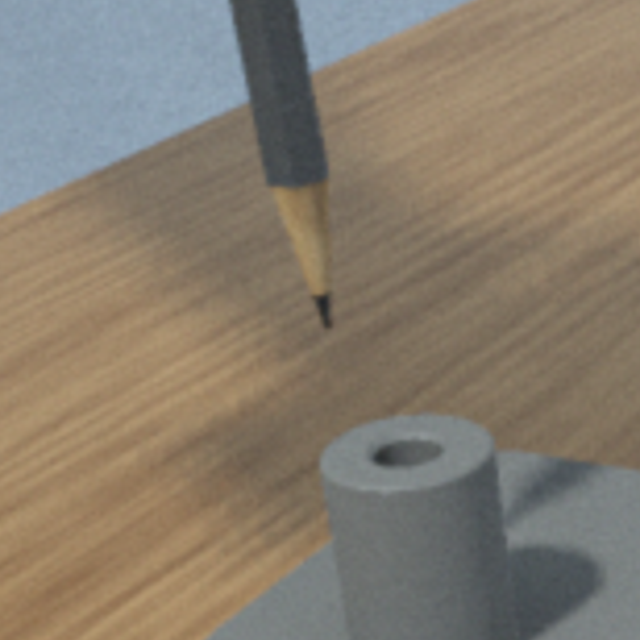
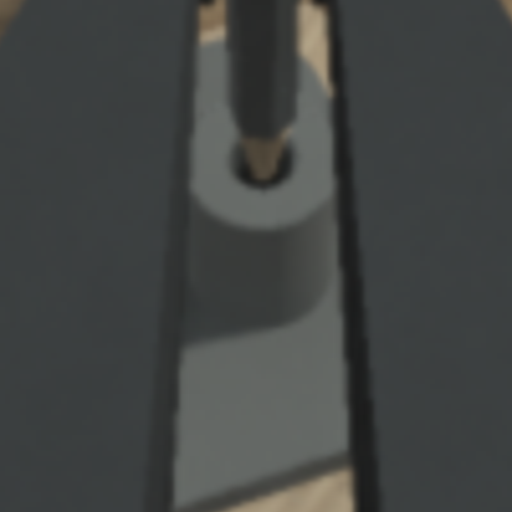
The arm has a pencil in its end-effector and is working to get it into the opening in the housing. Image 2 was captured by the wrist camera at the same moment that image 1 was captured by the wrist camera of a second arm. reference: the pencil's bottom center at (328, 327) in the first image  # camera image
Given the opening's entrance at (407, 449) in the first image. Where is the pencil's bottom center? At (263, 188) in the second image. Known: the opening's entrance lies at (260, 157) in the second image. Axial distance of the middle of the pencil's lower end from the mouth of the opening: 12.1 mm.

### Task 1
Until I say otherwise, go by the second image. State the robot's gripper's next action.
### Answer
Swing the pencil's upper end 4° to the far side, pivoting on its bottom. Move the pencil 12 mm to the far side. Then push it straight in.
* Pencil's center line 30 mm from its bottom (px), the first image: (276, 66)
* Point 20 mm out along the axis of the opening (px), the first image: (383, 284)
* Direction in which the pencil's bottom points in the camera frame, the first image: [0.09, 0.89, 0.44]
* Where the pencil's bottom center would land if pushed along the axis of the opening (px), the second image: (263, 242)
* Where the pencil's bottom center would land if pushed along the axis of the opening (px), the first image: (343, 423)
